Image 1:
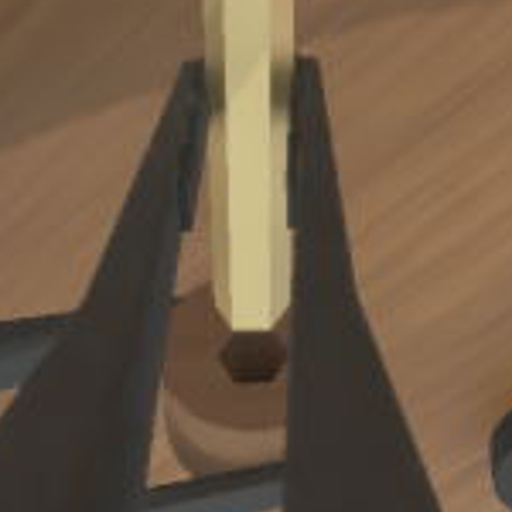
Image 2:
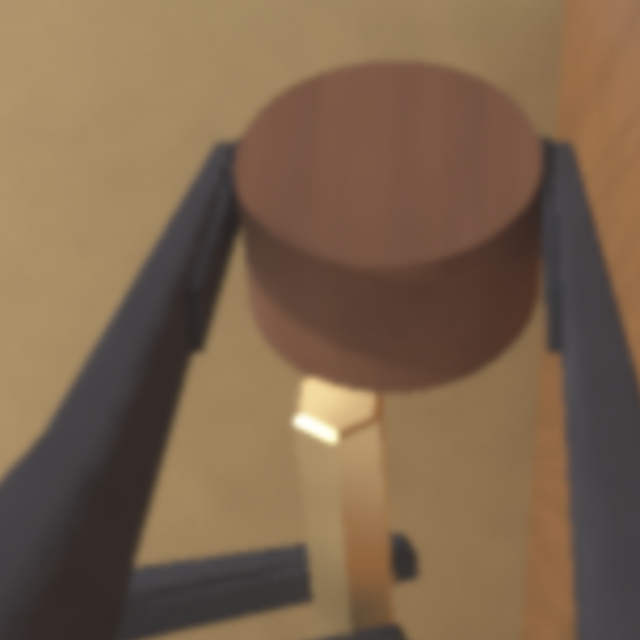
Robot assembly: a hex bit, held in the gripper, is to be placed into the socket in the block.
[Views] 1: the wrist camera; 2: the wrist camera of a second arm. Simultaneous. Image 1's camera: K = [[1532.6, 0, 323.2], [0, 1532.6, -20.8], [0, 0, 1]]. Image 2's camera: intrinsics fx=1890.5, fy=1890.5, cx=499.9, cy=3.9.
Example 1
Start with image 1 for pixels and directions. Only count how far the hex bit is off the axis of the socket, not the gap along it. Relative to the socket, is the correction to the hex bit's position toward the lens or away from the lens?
Away from the lens
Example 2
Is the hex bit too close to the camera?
Yes.
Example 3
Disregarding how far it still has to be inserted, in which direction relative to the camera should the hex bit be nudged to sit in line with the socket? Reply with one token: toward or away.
away
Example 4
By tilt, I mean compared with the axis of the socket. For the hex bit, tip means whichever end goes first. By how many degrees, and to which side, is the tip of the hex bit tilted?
2° to the left
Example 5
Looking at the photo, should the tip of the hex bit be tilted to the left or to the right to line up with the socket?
To the right.
